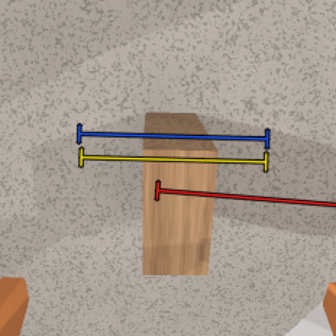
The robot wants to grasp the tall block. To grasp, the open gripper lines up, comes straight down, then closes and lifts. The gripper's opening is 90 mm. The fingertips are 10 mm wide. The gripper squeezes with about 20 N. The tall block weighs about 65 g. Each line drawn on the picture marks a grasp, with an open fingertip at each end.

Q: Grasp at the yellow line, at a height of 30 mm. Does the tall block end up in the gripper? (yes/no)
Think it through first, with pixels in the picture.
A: Open fingertips: (81, 157) and (266, 161)
Way in: clear.
The fingers overlap it by 45 mm from their tips.
Width at the pads: 26 mm
Once gripped, the pads press on it head-on.
Weight: about 65 g
Center of mass: (173, 182), 10 mm horizontally from the middle of where it's gripped
The pads can hold that.
Answer: yes
